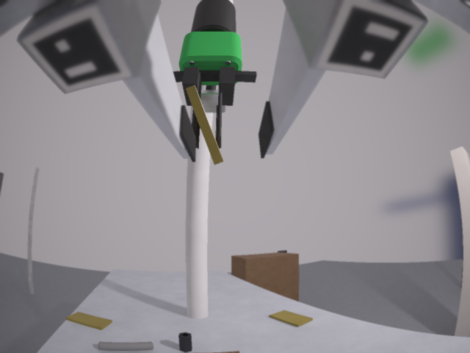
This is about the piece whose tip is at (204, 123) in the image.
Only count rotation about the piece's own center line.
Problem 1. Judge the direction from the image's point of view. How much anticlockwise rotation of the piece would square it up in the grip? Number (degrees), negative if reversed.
-21
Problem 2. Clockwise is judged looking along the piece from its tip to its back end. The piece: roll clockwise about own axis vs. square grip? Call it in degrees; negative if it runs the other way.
-21
